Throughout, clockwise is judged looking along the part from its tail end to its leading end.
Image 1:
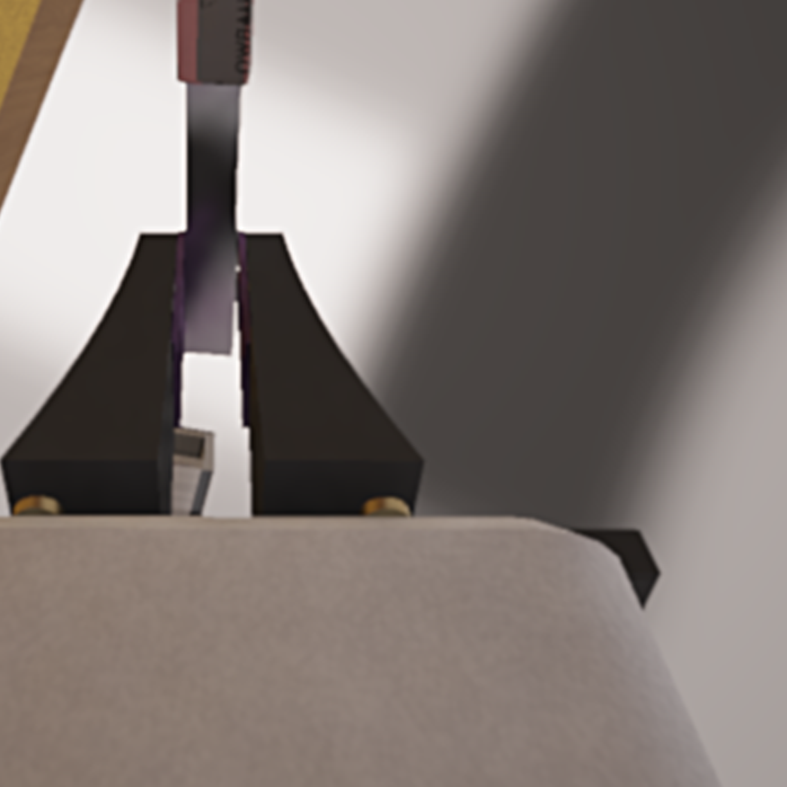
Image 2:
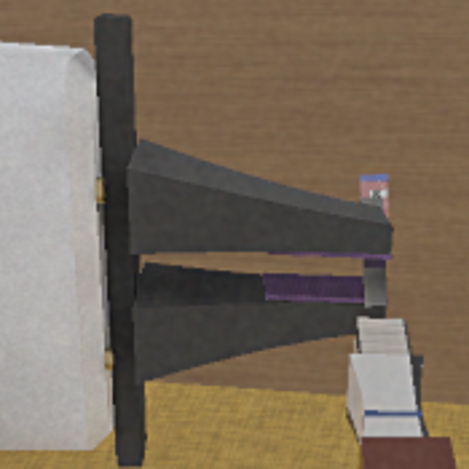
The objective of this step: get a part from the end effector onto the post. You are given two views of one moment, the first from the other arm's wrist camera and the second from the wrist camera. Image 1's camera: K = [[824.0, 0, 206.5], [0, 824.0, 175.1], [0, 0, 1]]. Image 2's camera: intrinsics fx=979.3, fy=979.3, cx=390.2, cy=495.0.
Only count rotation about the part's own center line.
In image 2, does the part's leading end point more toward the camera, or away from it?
Away
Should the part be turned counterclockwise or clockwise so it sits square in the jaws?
Counterclockwise
